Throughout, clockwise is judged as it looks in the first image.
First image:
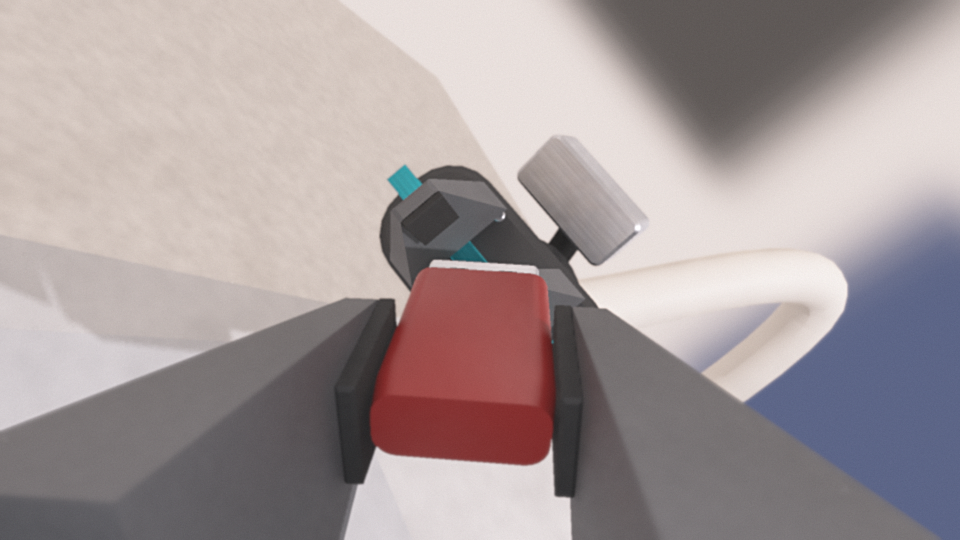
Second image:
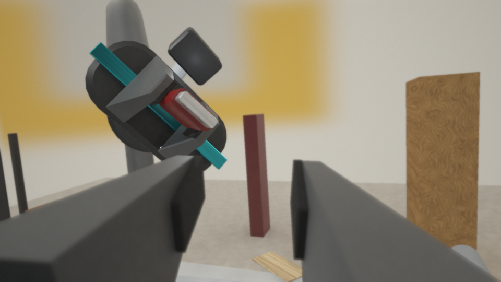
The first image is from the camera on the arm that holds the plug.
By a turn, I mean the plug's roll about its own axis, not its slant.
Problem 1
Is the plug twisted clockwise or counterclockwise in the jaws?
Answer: Clockwise
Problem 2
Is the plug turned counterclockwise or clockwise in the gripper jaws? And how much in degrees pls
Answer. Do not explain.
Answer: Clockwise, 2 deg
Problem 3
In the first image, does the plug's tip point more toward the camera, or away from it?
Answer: Away
